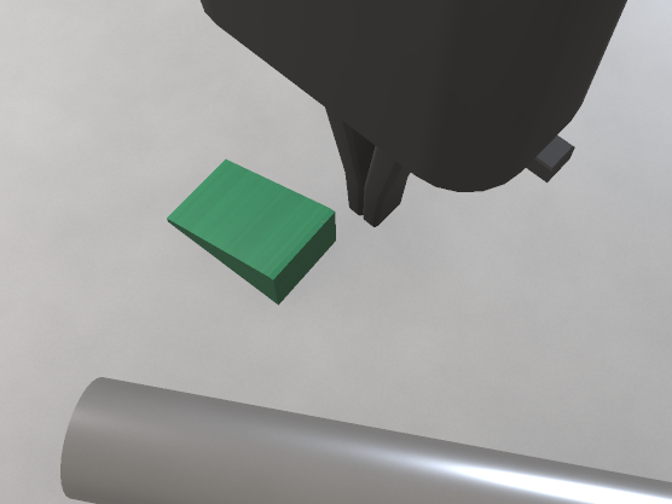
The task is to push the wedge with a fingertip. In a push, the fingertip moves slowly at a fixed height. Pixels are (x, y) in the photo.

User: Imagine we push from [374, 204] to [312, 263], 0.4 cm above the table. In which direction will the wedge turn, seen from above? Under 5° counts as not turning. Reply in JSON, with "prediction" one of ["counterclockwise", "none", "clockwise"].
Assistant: {"prediction": "clockwise"}
